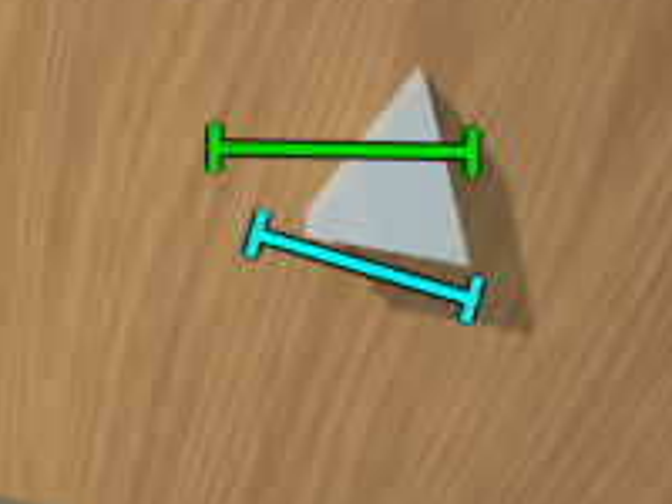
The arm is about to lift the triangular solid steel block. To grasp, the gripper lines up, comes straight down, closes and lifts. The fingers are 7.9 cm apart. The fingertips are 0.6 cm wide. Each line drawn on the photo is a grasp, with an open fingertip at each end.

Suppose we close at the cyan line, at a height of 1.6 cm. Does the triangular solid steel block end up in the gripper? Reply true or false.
false
